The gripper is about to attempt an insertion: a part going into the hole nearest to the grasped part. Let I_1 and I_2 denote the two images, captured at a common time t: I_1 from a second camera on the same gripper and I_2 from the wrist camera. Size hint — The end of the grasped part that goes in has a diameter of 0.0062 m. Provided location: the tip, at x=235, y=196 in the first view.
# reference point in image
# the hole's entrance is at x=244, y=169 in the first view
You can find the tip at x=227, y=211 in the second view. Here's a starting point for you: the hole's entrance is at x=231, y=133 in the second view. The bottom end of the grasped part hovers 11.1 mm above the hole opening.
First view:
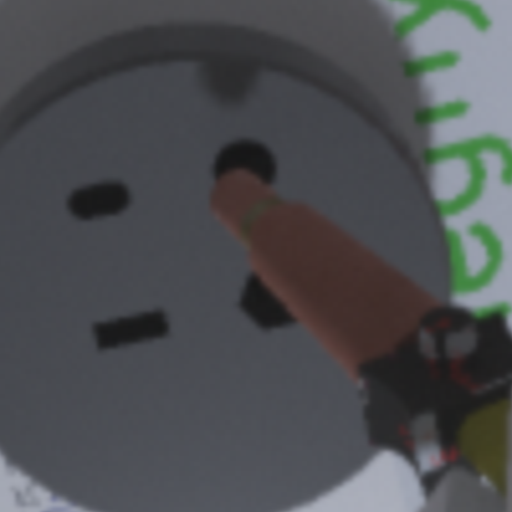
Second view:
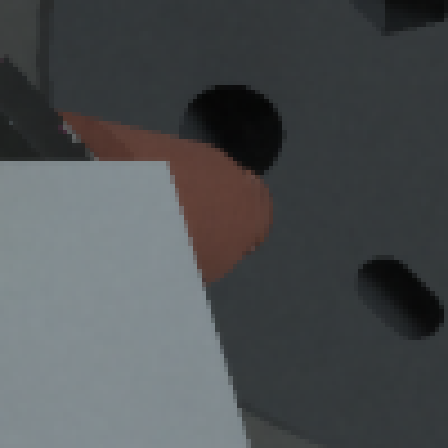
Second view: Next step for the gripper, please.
Tilt the part's rear end 11 degrees to the right and 17 degrees away from the viewer, pivoting on its tip. Move the part 0.8 mm to the left and 1.4 mm toward the viewer. Then slide it straight in.
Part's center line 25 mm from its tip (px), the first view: x=335, y=285
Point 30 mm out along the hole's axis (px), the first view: x=260, y=259
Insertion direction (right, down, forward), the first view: [-0.18, -0.31, 0.93]
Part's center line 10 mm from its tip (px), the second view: x=195, y=213
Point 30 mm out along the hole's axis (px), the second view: x=196, y=297
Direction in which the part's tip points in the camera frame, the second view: [0.19, 0.01, 0.98]
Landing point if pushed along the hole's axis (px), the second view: x=238, y=155
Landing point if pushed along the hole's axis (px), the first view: x=230, y=166
